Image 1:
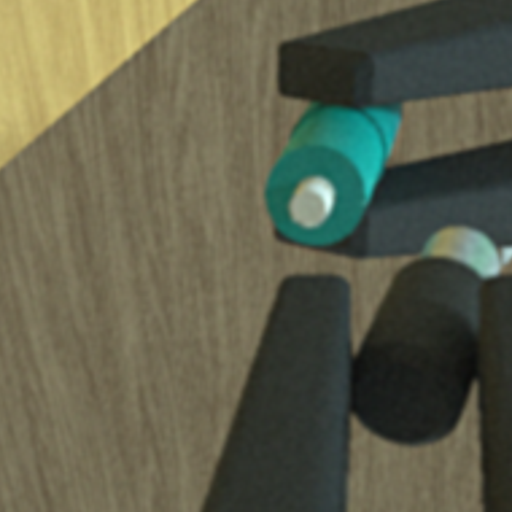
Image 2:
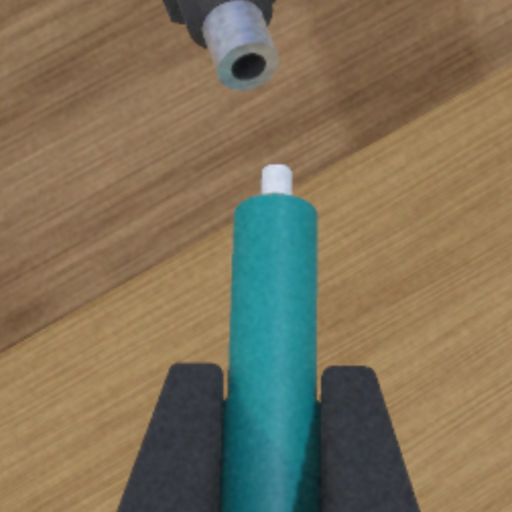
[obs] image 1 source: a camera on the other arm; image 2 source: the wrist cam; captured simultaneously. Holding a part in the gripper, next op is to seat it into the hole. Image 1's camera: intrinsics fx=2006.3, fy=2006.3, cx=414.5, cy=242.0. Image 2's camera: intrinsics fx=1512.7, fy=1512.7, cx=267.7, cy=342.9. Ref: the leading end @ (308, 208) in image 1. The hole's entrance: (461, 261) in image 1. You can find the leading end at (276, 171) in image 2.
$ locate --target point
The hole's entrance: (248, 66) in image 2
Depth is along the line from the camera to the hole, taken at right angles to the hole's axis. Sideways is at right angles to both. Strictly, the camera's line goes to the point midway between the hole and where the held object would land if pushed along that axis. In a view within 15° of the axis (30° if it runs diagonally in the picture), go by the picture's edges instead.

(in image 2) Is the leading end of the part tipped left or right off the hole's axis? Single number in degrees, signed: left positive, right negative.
-18.1
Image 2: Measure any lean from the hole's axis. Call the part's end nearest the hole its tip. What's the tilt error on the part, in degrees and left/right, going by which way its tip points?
18.1° right
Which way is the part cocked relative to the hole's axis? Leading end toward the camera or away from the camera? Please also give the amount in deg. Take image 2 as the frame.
6.0° toward
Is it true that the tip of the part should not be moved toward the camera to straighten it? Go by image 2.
Yes
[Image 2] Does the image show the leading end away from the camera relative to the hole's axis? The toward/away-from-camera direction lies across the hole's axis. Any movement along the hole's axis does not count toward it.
yes
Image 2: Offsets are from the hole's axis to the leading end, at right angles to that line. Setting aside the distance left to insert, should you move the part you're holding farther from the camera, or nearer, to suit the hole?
Nearer
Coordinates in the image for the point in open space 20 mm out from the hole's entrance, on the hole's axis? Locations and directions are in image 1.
(502, 165)
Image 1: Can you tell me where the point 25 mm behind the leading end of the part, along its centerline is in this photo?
(332, 160)
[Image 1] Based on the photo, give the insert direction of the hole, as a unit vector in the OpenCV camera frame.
[-0.22, 0.47, -0.85]
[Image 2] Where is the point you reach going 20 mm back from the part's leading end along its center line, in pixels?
(273, 323)
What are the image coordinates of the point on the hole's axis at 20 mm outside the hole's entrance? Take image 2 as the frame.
(297, 198)
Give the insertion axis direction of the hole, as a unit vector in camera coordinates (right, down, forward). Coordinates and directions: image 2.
[-0.26, -0.78, 0.57]
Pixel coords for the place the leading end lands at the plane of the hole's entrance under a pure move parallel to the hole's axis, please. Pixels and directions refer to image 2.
(270, 155)
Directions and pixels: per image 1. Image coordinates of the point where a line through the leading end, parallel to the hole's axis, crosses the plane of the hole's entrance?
(301, 221)
